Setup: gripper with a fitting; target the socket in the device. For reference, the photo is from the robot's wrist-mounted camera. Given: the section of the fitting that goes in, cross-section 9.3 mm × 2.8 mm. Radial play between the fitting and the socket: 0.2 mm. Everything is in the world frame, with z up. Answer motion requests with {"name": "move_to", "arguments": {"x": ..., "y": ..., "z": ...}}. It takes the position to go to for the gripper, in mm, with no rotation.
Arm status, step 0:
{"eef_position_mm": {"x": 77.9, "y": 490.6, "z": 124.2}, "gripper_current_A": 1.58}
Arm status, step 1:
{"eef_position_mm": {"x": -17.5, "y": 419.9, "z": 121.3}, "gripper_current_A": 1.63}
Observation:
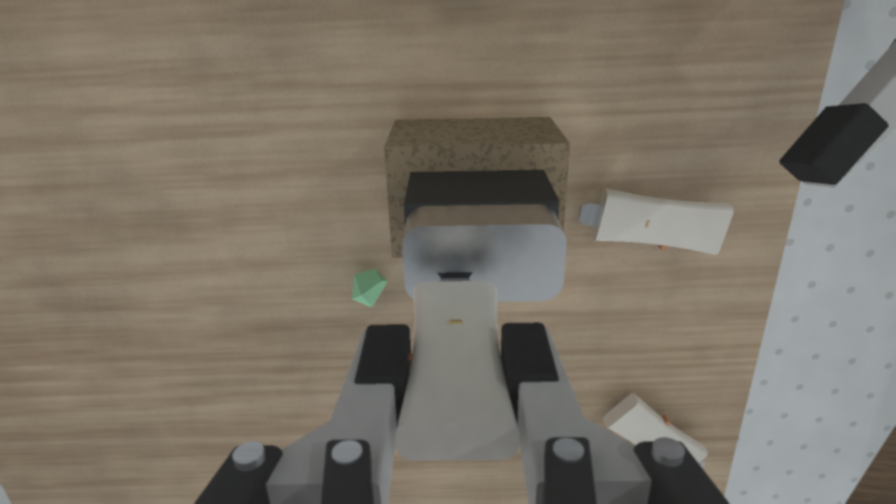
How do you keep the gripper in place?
{"name": "move_to", "arguments": {"x": -17.5, "y": 419.9, "z": 121.3}}
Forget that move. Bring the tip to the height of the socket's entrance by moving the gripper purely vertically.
{"name": "move_to", "arguments": {"x": -17.5, "y": 419.9, "z": 119.1}}
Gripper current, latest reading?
1.63 A
